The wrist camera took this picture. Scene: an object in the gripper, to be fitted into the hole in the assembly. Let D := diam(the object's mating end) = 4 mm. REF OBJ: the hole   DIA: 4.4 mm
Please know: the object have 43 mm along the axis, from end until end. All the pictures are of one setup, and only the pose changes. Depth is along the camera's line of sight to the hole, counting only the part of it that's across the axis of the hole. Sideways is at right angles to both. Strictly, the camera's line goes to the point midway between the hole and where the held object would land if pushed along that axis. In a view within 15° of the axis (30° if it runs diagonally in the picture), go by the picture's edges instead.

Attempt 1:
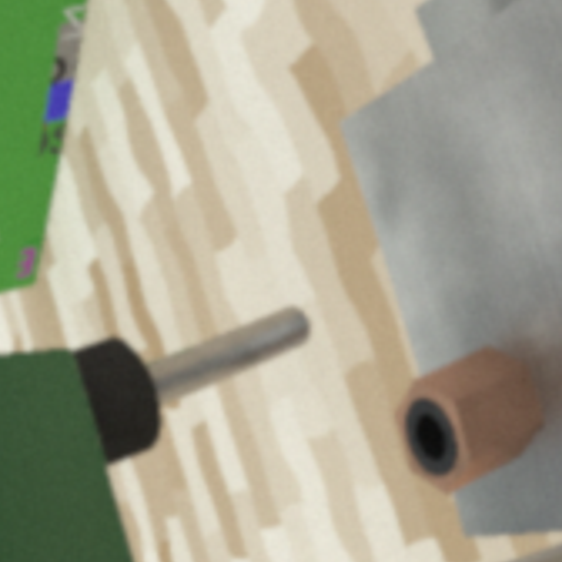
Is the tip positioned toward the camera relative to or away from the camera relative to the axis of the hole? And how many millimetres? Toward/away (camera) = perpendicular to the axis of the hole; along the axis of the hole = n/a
Away, 8.9 mm

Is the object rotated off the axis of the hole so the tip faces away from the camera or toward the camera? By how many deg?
Away, 5 degrees

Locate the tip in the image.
(301, 323)

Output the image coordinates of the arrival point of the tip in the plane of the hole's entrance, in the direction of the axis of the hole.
(330, 312)

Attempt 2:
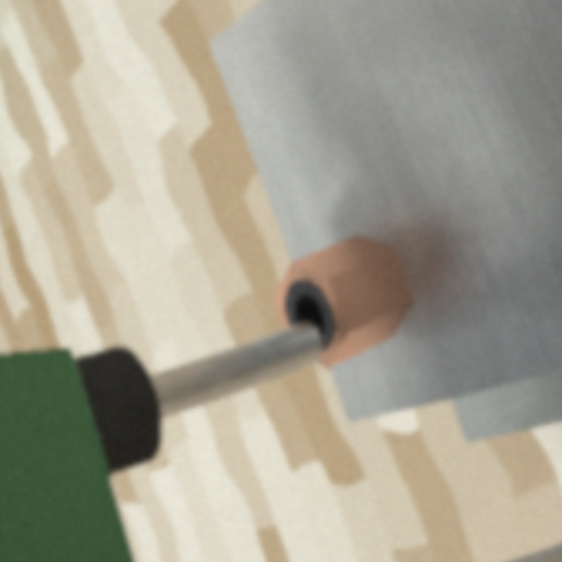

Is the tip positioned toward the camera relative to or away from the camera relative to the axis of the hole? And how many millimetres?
Toward, 1.6 mm

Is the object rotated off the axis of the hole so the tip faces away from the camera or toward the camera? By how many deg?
Toward, 2 degrees

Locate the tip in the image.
(314, 341)

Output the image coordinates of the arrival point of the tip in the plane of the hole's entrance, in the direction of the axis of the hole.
(328, 334)

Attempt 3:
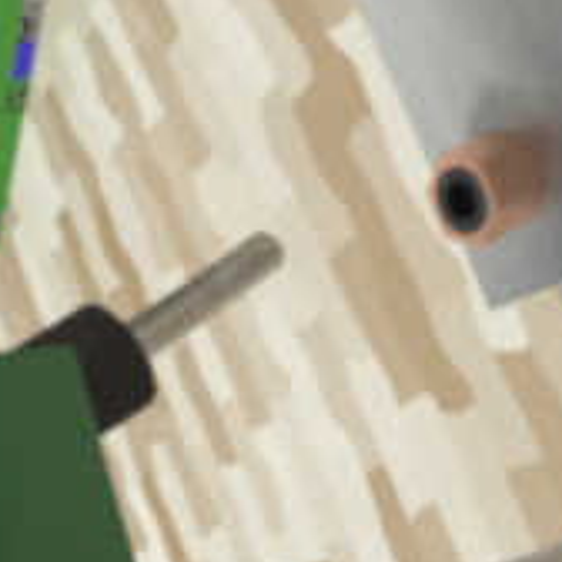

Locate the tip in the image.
(272, 246)

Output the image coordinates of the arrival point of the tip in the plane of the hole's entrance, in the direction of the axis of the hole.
(452, 166)
